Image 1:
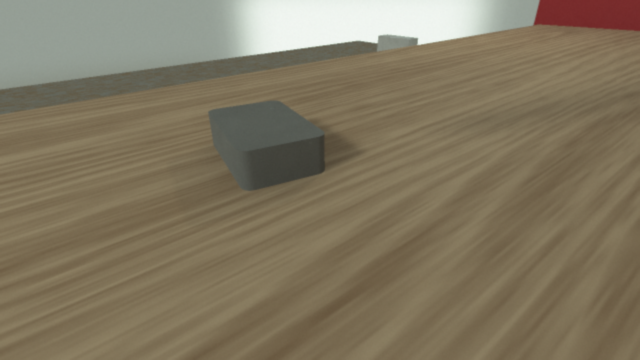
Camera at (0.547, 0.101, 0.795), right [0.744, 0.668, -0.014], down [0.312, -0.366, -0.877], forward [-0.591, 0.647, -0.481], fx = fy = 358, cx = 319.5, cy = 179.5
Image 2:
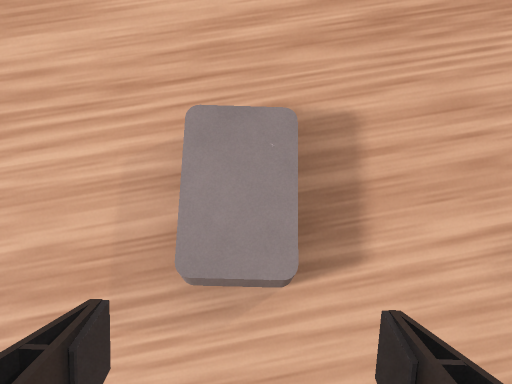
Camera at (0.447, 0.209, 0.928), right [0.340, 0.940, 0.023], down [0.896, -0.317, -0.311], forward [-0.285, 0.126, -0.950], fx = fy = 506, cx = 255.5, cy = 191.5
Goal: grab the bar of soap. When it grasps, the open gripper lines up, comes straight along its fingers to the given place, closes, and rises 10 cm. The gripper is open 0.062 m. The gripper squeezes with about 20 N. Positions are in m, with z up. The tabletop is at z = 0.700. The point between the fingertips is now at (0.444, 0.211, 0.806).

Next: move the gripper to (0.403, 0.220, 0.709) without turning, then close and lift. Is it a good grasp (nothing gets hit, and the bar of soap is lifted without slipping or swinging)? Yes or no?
Yes

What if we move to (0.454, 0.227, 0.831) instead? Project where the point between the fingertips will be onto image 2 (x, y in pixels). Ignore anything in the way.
(346, 361)

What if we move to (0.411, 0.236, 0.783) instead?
(286, 207)

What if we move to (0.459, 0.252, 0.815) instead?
(448, 342)

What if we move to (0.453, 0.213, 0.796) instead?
(264, 376)

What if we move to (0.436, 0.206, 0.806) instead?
(214, 316)

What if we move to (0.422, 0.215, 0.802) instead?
(230, 247)

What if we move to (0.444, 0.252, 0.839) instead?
(462, 251)
